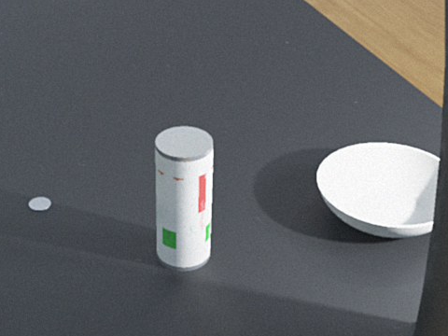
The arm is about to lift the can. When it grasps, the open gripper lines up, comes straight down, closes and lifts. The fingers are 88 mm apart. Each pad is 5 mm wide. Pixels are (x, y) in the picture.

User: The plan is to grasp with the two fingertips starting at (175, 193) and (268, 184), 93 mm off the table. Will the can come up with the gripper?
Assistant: No.
